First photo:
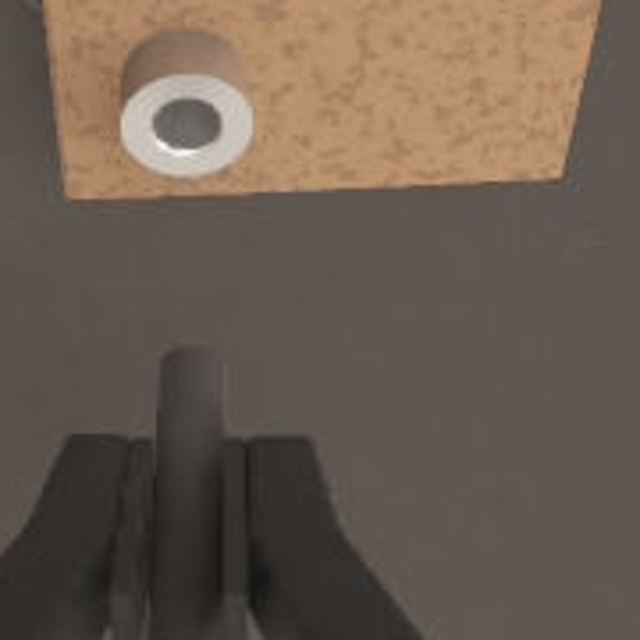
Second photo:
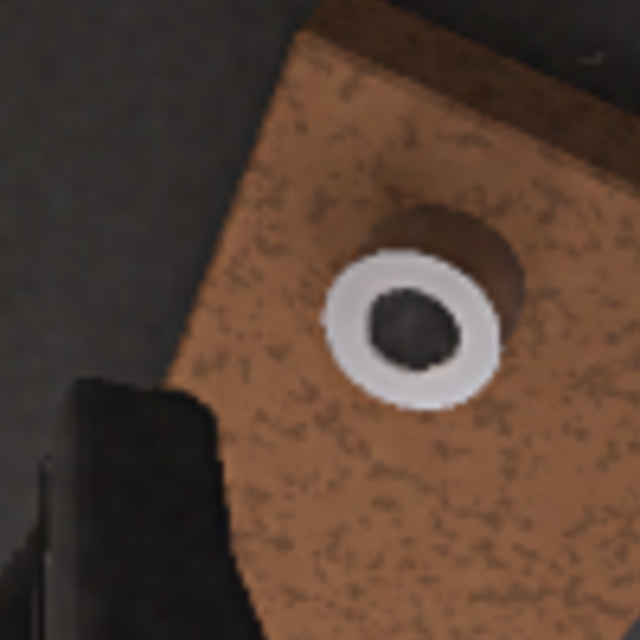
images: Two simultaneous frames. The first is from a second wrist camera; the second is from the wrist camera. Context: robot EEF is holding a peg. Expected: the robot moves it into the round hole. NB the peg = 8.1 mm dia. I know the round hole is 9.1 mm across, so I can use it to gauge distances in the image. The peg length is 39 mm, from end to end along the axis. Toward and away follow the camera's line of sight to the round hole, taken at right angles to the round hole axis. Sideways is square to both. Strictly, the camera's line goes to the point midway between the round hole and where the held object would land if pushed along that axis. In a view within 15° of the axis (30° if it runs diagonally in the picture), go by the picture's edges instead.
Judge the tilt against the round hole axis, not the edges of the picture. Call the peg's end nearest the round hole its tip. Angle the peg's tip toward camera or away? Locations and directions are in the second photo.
toward
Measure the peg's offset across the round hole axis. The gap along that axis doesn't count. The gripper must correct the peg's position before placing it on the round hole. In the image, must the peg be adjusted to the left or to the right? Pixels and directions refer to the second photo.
To the right
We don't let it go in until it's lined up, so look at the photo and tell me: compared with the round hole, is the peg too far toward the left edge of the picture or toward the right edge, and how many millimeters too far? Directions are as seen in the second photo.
Toward the left edge, 13 mm
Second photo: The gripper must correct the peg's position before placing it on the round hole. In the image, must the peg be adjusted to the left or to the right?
To the right
